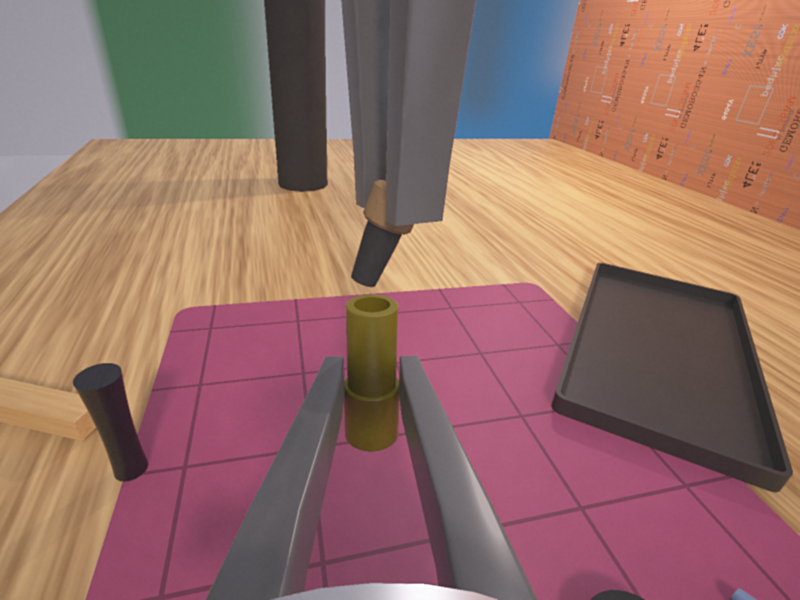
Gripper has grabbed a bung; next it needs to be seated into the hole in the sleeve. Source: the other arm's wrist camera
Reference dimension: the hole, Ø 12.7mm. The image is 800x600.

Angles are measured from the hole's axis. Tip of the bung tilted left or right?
Left

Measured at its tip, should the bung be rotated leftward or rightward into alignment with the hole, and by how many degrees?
Rightward, 21.0°

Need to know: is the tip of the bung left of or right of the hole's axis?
left

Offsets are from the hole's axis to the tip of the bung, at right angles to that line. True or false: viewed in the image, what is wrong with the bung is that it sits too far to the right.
False

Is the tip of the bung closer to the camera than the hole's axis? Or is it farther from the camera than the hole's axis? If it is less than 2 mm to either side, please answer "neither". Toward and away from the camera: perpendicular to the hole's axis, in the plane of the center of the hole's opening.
neither

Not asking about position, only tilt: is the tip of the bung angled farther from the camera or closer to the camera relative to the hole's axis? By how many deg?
closer, 1.3°

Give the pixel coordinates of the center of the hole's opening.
(372, 304)

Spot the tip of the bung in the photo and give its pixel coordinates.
(363, 280)

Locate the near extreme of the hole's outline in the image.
(372, 312)

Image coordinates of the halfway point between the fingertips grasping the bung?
(396, 212)

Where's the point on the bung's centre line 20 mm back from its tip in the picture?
(385, 226)

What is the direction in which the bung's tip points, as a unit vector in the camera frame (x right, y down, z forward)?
[-0.38, 0.86, 0.34]

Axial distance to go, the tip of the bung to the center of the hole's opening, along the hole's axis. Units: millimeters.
9.2 mm

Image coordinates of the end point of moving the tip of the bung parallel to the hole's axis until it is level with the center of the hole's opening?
(363, 305)
